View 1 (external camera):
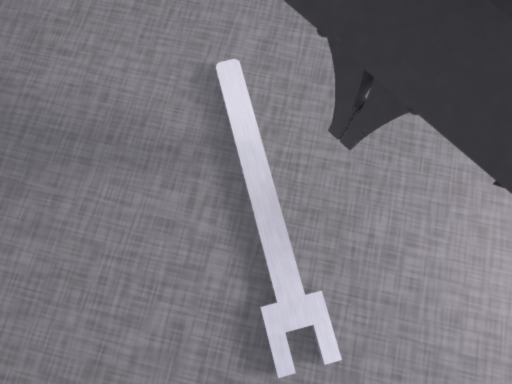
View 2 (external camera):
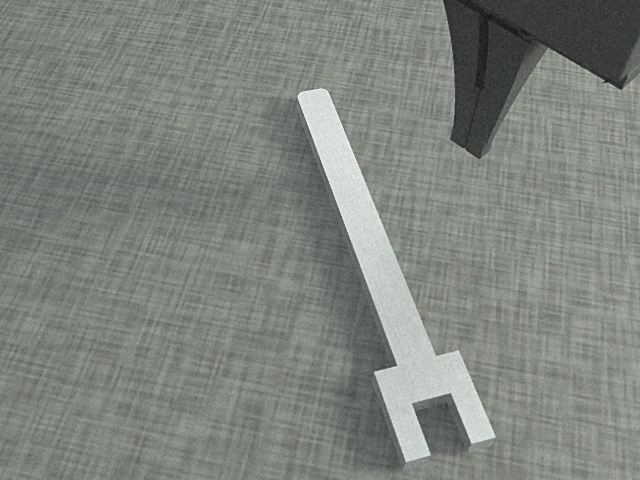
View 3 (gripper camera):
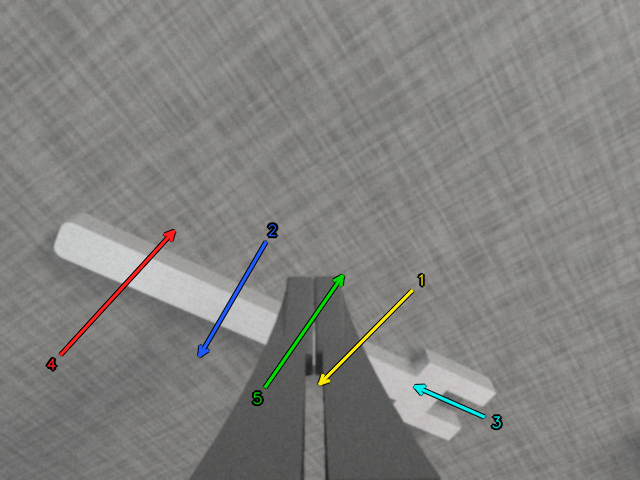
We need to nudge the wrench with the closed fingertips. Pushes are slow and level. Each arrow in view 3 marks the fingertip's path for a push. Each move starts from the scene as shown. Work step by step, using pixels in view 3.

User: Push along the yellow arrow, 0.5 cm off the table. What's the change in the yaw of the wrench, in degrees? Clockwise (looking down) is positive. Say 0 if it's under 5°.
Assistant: Center of mass: [308, 338]
Path: [411, 290] to [320, 383]
Looking along the push, its line passes 1.8 cm left of the center of mass.
Pushing on the left turns it clockwise.
Answer: 19

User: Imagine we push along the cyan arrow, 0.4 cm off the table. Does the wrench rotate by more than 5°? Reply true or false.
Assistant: Center of mass: [308, 338]
Path: [483, 416] to [415, 386]
Looking along the push, its line passes 0.1 cm left of the center of mass.
That leaves almost no lever to turn it.
Answer: false
